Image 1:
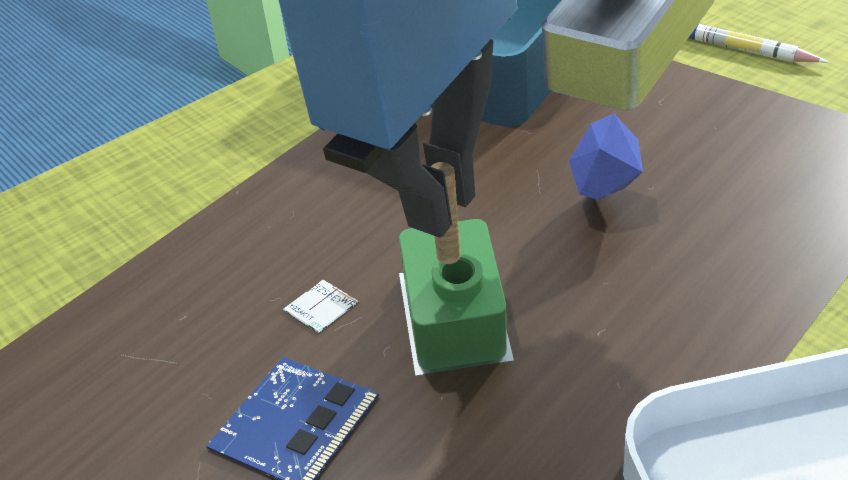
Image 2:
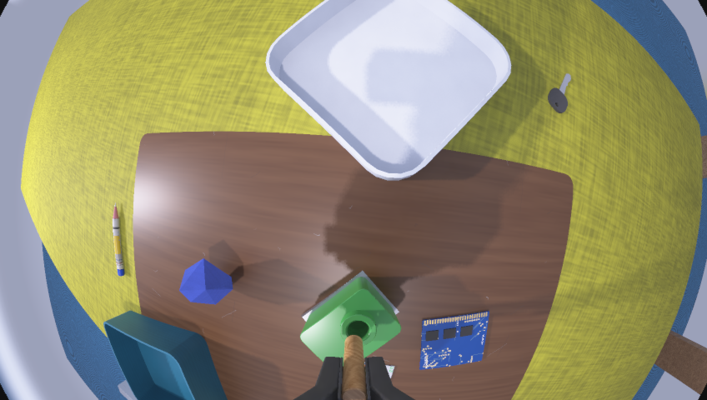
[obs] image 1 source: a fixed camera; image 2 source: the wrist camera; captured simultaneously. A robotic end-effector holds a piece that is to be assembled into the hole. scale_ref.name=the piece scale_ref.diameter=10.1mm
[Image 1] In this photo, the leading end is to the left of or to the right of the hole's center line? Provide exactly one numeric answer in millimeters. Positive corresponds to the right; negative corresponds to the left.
-3.1

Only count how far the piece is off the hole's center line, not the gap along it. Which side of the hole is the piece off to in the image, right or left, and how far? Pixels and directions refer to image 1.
Left, 3.1 mm
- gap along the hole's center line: 3.5 mm
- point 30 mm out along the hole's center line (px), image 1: (453, 221)
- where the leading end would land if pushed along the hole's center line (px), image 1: (449, 261)
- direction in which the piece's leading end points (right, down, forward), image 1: [0.07, 0.68, 0.73]
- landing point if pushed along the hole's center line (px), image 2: (353, 339)
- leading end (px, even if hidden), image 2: (353, 342)
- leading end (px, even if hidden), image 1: (448, 255)
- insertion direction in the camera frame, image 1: [0.07, 0.67, 0.74]
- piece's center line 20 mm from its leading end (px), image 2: (353, 360)
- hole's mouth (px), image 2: (358, 331)
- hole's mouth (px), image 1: (457, 270)

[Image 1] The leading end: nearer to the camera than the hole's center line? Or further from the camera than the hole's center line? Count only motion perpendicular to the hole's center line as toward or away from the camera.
further

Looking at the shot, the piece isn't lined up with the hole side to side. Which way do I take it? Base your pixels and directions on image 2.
Right

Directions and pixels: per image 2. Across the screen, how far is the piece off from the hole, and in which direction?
2.9 mm to the left
